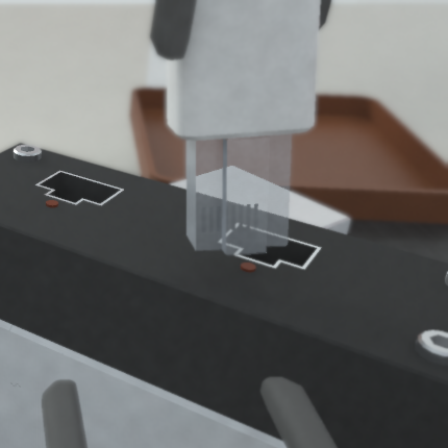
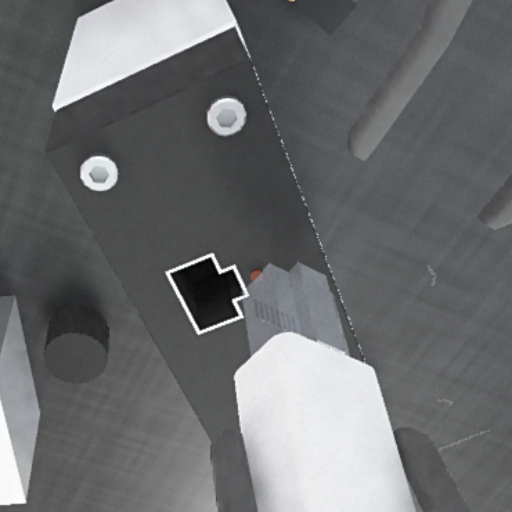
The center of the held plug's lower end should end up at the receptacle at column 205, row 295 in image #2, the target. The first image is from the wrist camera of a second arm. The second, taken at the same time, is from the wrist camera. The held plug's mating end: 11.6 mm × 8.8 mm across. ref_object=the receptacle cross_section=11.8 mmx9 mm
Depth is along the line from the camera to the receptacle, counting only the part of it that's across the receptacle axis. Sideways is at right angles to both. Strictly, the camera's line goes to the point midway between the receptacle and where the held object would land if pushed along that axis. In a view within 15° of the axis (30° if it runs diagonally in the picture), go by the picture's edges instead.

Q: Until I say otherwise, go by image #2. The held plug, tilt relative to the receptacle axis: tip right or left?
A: Right
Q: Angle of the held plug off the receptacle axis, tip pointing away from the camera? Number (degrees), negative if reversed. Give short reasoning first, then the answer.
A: If it were straight, the held plug would be seen about 34° from end-on
It's seen about 45° from end-on
Its tail end leans 45 - 34 = 11° away from the camera, so its tip points toward the camera
Final answer: -11
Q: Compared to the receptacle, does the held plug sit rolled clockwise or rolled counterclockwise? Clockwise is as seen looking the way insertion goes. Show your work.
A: Across its tip, its midline runs from [268, 310] to [306, 272]
Matched to the receptacle, that would run from [258, 301] to [316, 282]
So it's rolled about 34° counterclockwise
Final answer: Counterclockwise
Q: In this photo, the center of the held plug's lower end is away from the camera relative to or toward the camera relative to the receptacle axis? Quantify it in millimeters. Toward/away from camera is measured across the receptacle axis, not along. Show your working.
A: Image #2: tip at [287, 291], receptacle at [205, 295]
Image #1: tip at [235, 241], receptacle at [269, 245]
Let g be the gap along the axis, d the offset away from image #2's camera, and s the offset to the right in image #2
s ≈ 11.9 mm
In image #2 it looks 1.3 mm out along the axis: 0.54 g + 0.84 d - 0.08 s = 1.3
In image #1 it looks -0.4 mm out along the axis: 0.89 g + 0.19 d - 0.41 s = -0.4
Solving: g = 5.2 mm, d = -0.6 mm
Final answer: Toward, 0.6 mm
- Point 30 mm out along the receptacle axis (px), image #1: [312, 38]
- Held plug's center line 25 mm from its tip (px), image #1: [238, 47]
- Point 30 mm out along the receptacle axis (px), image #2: [225, 430]
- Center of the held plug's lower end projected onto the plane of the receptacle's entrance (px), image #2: [281, 273]
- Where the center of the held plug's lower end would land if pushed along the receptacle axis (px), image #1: [229, 275]
